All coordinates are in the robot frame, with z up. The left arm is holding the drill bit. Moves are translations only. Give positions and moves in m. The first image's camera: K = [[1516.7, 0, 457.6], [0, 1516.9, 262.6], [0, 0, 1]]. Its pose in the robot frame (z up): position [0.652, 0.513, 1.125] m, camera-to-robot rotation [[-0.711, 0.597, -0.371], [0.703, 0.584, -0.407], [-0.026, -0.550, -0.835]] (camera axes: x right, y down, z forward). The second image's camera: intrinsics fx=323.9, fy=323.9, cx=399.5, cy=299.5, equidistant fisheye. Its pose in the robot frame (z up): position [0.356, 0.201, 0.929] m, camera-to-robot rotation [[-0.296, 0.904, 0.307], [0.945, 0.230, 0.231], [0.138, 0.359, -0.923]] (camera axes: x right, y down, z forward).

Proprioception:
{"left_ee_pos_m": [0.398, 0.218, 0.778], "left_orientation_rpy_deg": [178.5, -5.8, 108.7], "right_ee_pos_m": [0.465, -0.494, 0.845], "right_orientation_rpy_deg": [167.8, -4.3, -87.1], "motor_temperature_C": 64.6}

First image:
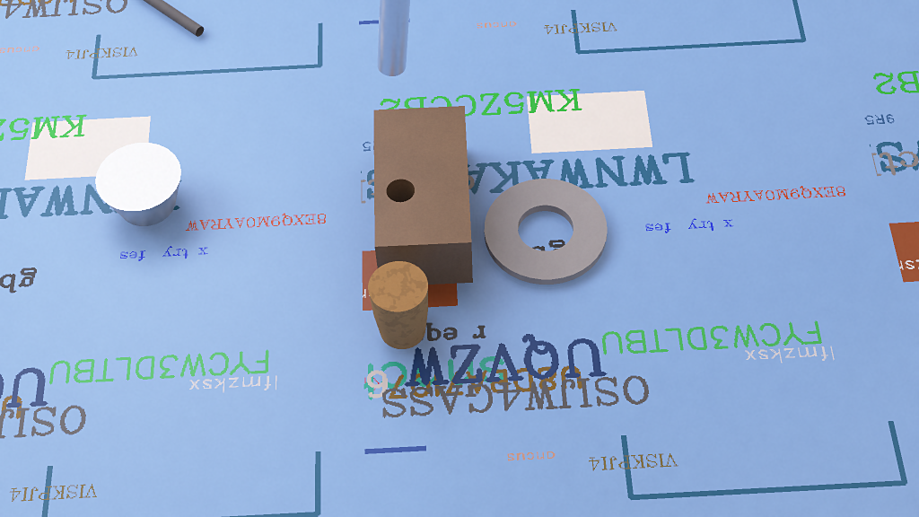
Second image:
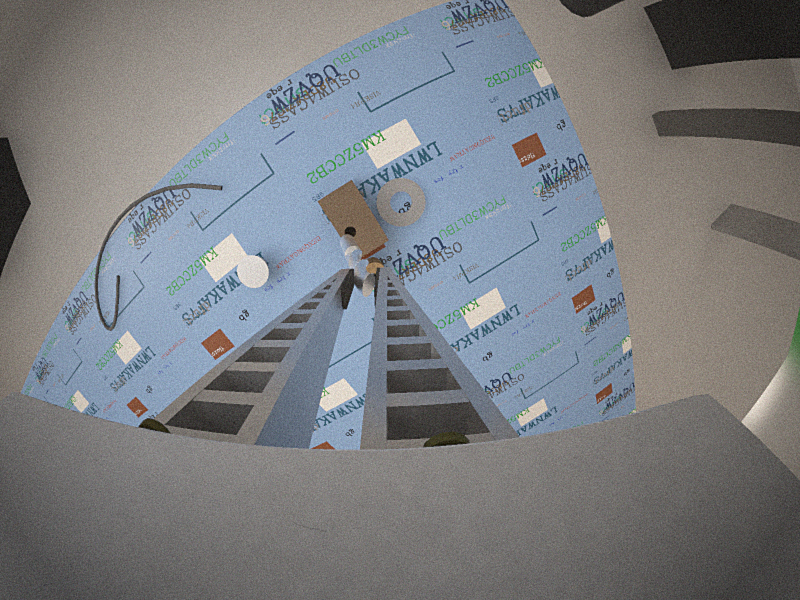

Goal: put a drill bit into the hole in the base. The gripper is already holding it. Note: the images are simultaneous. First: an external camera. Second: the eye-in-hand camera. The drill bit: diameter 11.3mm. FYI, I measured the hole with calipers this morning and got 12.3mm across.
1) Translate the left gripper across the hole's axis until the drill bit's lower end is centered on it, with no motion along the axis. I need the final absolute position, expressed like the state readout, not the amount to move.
[0.402, 0.221, 0.778]
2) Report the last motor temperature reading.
64.6 C
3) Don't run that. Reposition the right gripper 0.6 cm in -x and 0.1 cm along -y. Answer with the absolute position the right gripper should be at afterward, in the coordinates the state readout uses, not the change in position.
[0.459, -0.495, 0.845]
